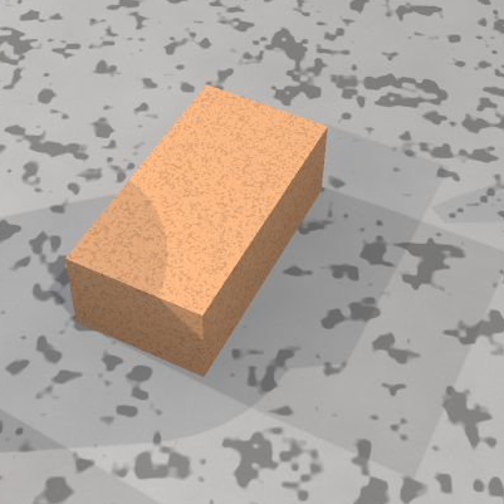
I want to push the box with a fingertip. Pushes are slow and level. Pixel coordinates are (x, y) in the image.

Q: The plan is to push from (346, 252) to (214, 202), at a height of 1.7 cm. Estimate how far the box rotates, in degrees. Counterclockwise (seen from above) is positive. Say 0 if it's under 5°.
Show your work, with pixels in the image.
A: In the image, it goes mostly left.
The center of mass is at (205, 221).
The push's line passes above the center of mass.
Pushing left, above the center of mass, turns it counterclockwise.
Answer: 26
